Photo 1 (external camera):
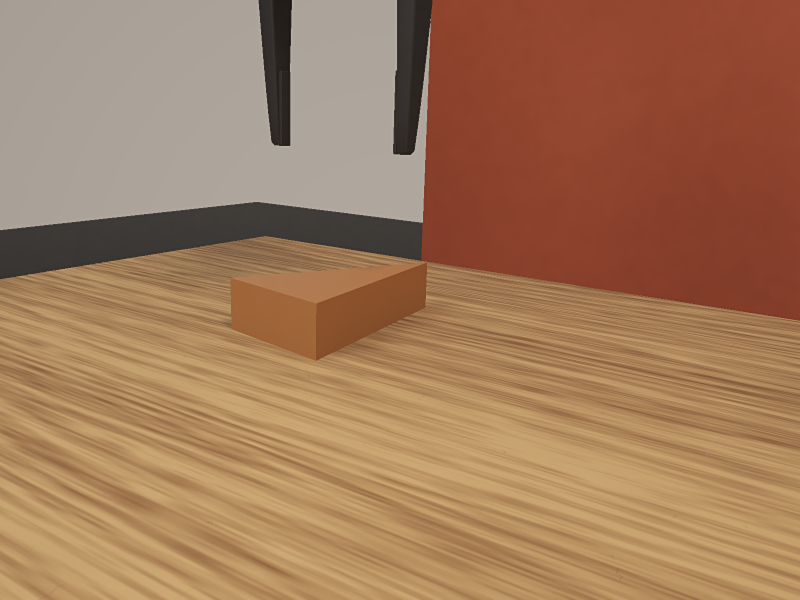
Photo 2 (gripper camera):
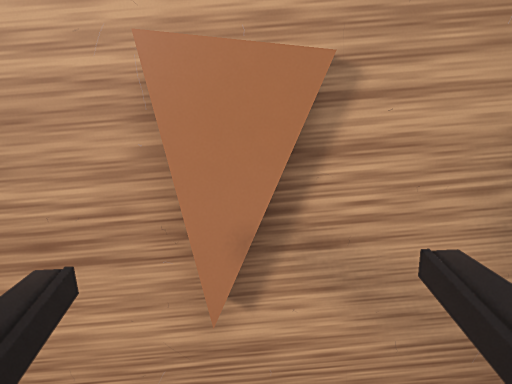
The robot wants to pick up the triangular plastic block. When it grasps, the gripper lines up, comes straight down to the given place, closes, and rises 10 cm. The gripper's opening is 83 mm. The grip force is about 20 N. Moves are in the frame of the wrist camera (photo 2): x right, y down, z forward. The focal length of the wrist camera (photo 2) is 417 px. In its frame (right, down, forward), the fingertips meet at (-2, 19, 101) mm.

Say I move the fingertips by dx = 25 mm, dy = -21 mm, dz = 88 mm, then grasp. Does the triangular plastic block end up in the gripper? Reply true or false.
false
